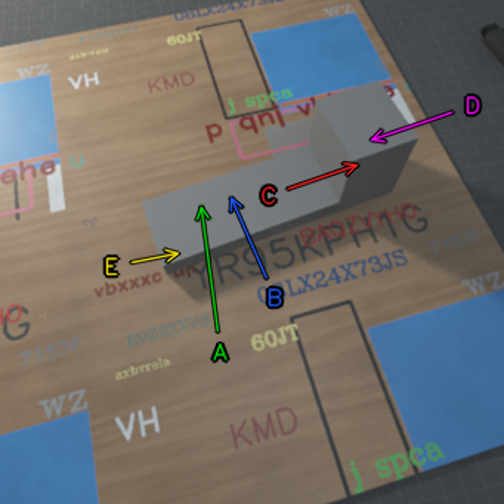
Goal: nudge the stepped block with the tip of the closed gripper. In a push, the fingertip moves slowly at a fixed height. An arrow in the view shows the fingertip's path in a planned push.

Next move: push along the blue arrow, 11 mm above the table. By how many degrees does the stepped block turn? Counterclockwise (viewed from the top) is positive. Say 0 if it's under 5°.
-27
